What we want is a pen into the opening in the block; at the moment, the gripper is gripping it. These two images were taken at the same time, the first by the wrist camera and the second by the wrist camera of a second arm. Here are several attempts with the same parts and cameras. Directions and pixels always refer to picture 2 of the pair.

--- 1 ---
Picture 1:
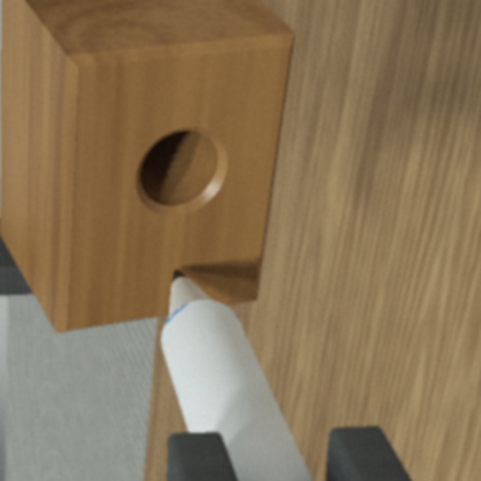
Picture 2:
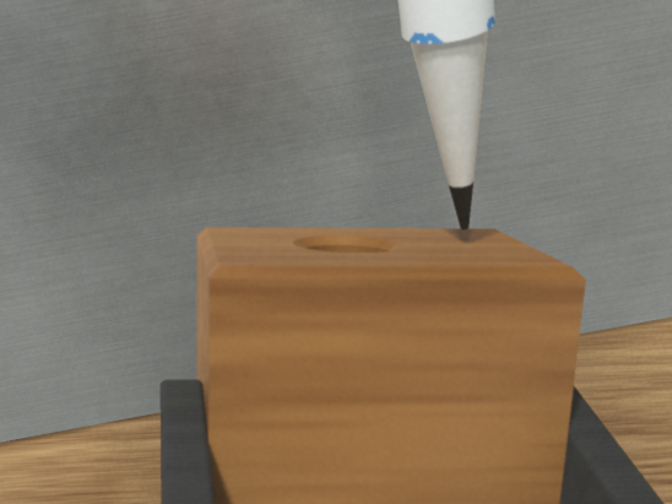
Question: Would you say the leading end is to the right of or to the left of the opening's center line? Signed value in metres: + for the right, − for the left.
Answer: 0.0151
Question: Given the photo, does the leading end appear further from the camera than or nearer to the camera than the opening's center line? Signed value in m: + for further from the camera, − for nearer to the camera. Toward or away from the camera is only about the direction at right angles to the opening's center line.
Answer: 0.0032
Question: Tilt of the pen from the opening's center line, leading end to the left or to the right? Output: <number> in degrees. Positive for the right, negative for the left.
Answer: 9
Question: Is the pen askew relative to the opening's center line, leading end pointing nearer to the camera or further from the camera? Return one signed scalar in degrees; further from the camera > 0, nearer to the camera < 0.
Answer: 18
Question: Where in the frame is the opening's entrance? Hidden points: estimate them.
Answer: [347, 243]
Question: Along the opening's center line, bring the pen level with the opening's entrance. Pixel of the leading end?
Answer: [463, 244]

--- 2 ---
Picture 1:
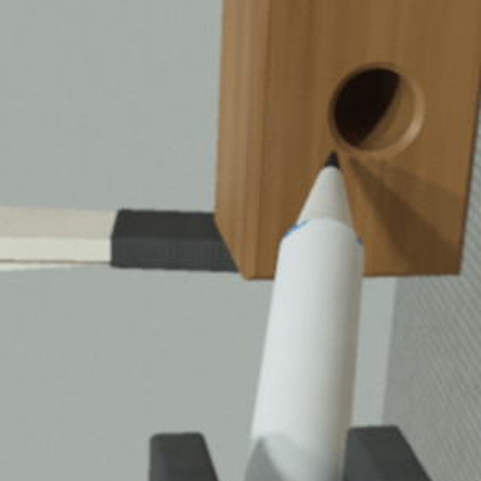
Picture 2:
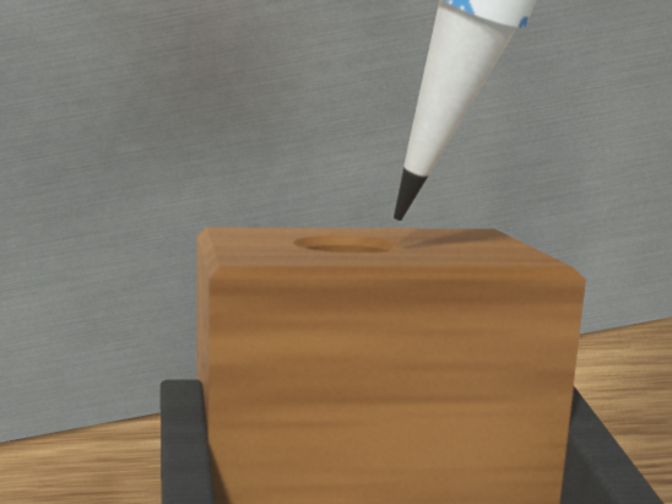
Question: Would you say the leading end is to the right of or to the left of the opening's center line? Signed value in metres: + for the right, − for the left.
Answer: 0.0062
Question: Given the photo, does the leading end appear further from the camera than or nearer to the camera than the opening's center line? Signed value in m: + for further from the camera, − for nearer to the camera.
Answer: -0.0058
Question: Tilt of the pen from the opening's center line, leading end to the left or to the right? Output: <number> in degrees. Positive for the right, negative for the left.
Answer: -17
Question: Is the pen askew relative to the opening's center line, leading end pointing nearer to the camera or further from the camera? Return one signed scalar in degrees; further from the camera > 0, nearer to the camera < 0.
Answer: 12
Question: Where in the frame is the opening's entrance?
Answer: [347, 243]
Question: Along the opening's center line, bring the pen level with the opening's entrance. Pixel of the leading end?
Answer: [395, 252]
